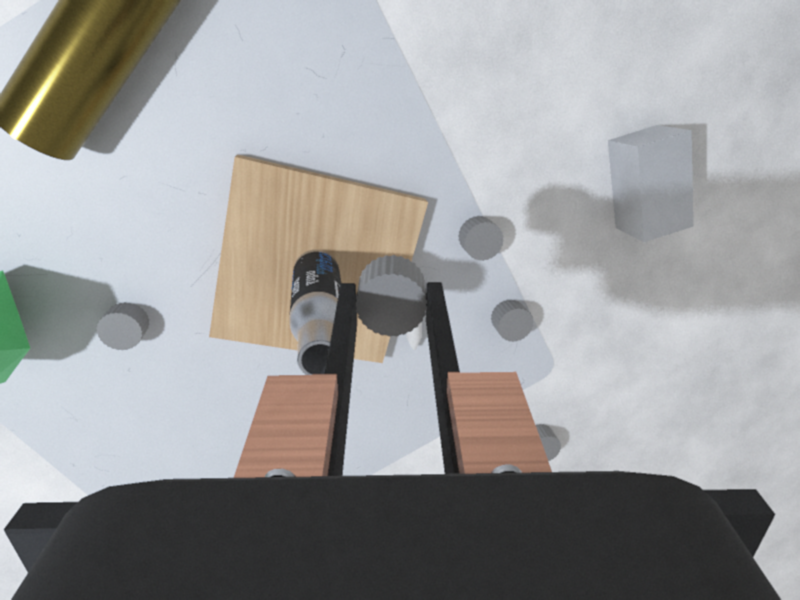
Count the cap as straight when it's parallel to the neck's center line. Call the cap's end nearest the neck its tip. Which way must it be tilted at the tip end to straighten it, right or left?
left
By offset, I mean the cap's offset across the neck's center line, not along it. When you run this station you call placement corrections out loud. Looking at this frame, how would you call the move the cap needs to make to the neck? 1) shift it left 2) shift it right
1
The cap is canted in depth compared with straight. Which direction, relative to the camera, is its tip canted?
Toward the camera
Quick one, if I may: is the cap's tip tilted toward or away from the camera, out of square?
Toward
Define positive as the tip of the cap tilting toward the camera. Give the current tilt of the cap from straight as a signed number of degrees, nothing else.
4
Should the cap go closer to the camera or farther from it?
Farther
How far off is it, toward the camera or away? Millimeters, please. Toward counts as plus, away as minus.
+30.9 mm
